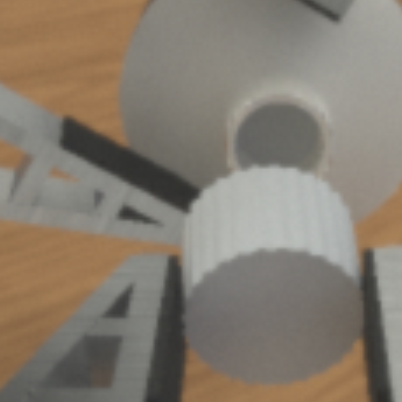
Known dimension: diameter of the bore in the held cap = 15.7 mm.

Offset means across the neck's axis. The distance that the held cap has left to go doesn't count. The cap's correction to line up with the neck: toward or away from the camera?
Toward
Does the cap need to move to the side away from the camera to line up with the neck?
No
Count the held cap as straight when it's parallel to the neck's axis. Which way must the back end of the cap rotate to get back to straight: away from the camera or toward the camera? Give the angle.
Toward the camera, 17°
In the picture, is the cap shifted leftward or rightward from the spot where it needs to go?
It's shifted leftward.
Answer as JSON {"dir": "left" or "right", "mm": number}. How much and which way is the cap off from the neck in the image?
{"dir": "left", "mm": 2}
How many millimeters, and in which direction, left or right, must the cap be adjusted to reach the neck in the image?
2 mm, right
